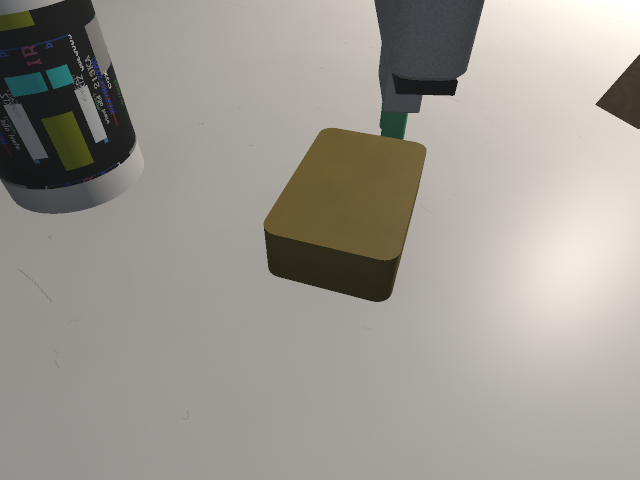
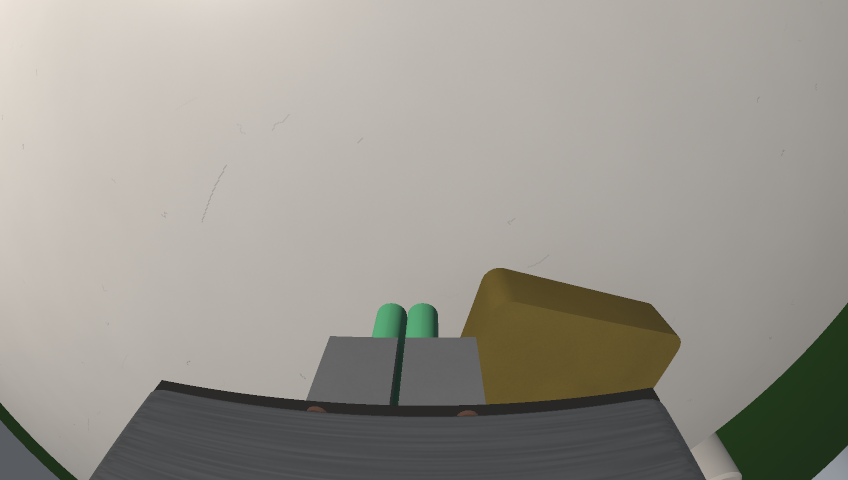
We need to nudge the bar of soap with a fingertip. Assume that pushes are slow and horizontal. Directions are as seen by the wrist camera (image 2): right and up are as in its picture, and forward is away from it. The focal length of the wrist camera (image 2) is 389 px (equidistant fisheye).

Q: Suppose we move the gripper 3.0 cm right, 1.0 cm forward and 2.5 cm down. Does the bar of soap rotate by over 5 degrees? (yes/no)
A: yes

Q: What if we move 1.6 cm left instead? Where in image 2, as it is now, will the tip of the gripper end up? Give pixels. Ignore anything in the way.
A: (364, 317)

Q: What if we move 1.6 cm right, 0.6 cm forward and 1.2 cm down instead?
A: (450, 345)
